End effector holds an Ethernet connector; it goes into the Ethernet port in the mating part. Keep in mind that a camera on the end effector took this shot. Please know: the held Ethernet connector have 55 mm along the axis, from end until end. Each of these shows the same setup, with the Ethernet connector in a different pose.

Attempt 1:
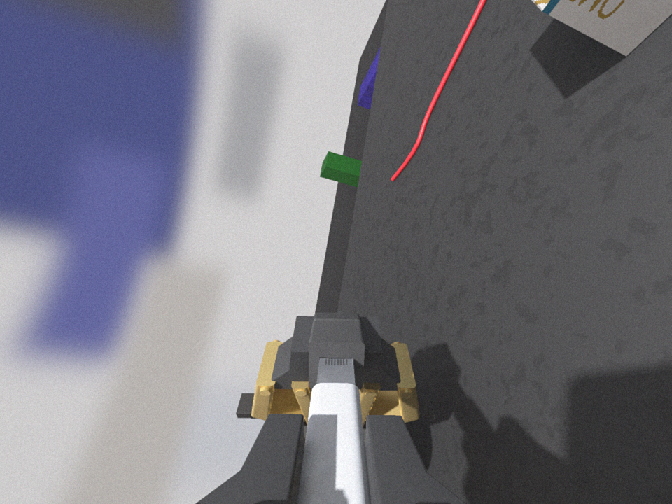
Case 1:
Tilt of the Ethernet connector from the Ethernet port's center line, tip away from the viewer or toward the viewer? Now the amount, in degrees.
0.0 deg
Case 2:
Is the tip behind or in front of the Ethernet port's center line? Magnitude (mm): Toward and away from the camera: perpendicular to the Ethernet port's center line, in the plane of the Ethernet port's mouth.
0.0 mm
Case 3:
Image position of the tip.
(336, 366)
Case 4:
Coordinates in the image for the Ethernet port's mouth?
(336, 366)

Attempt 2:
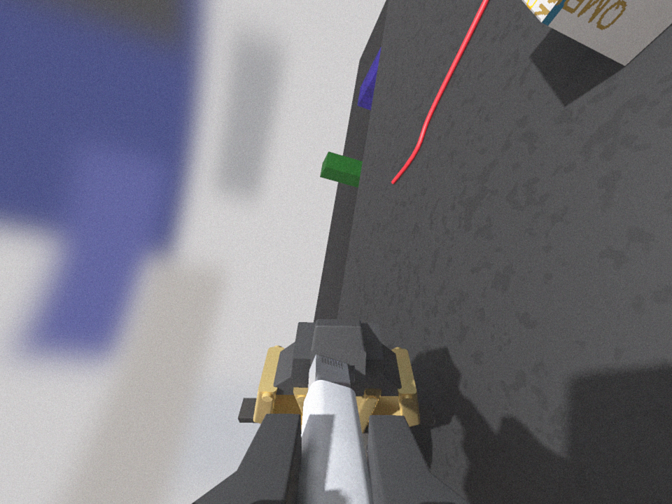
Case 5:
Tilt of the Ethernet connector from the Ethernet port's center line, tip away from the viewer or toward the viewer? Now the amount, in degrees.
0.1 deg away
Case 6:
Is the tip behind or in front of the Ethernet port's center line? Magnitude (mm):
3.1 mm in front
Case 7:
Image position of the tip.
(328, 366)
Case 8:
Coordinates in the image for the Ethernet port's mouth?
(337, 373)

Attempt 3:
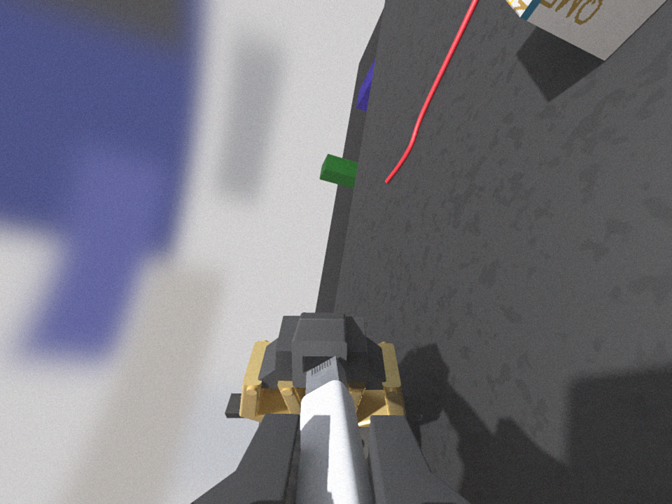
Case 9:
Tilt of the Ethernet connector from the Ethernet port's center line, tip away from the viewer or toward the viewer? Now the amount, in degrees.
2.6 deg away
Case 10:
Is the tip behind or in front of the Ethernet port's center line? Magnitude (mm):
0.9 mm behind
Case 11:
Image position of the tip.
(325, 370)
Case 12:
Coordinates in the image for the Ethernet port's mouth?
(319, 365)
